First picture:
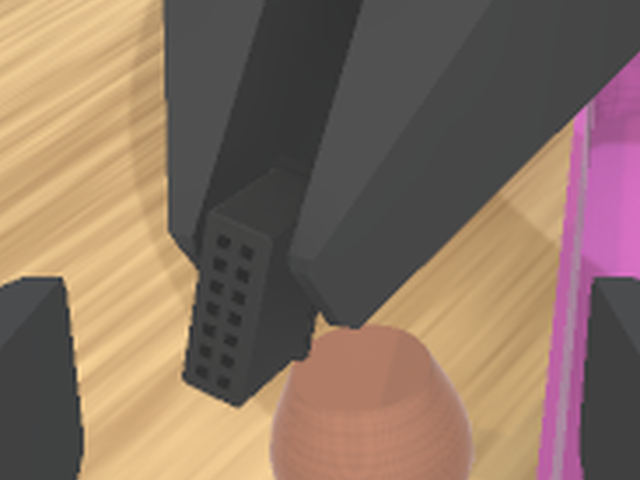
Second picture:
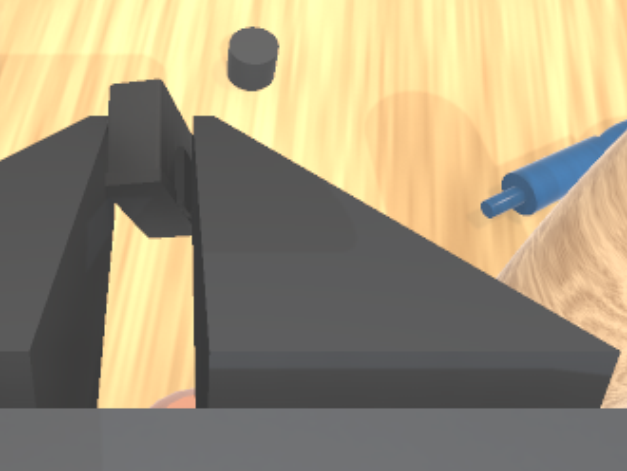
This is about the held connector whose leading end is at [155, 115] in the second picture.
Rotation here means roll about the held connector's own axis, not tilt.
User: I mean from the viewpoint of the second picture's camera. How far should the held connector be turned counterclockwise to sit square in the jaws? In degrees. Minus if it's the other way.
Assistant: -14
